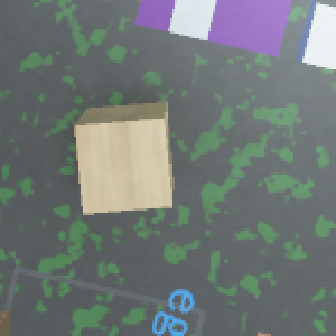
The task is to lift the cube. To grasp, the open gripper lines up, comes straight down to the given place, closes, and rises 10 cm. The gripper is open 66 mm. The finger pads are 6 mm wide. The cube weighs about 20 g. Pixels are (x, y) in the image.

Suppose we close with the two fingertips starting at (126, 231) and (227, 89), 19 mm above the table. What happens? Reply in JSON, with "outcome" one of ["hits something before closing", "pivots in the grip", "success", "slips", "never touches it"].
{"outcome": "slips"}
